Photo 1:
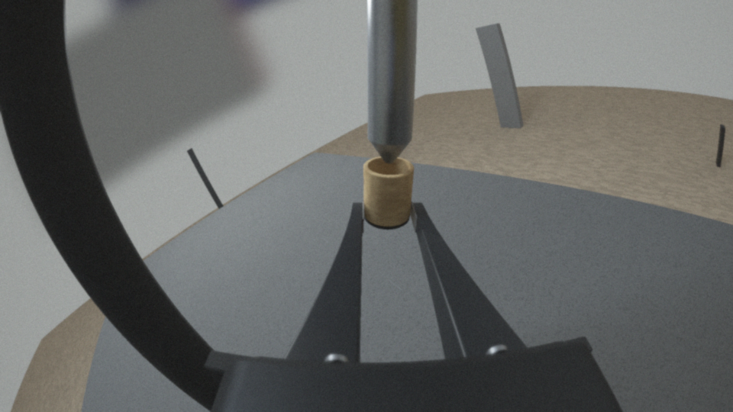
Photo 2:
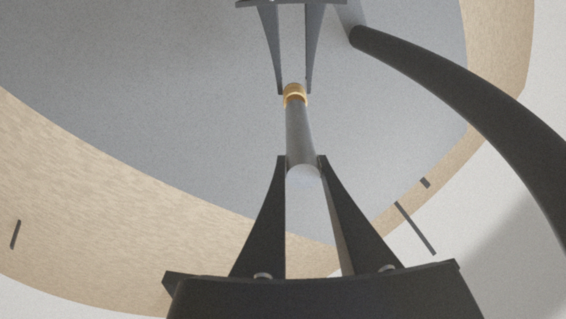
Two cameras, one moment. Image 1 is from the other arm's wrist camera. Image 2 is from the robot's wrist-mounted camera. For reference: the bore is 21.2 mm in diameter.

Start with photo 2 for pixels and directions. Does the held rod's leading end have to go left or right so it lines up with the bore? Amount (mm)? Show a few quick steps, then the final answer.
Tip at x=295, y=104, bore at x=295, y=103
Gap along the axis ≈ 2.2 mm
Pushed straight in, it lands at x=295, y=103
Its miss has a component of 0.0 px right
Scale that way ≈ 0.98 px/mm
Offset = 0.0 / 0.98 = 0.0 mm
Answer: 0.0 mm

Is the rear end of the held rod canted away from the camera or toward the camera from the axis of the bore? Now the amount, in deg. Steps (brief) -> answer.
If it were straight, the held rod would be seen about 25° from end-on
It's seen about 24° from end-on
Its rear end leans 25 - 24 = 1° toward the camera, so its tip points away from the camera
Answer: 1° toward

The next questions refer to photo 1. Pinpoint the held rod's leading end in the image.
x=389, y=161

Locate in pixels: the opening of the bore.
x=388, y=165

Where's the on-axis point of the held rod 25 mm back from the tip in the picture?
x=390, y=111

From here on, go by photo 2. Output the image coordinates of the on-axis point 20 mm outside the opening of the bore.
x=296, y=111

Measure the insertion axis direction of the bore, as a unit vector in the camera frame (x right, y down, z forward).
[0.00, -0.62, 0.79]

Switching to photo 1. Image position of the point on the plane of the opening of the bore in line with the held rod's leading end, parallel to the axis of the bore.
x=388, y=165
